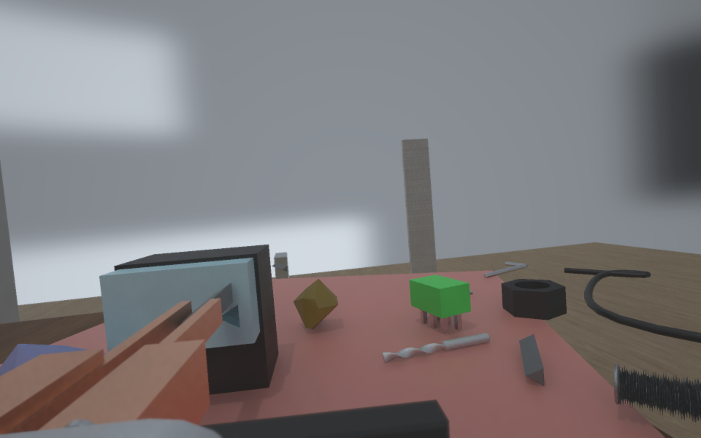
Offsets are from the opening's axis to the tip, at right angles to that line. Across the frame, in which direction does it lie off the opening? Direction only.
left
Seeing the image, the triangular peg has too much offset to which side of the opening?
The left
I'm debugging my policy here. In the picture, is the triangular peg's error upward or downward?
Upward
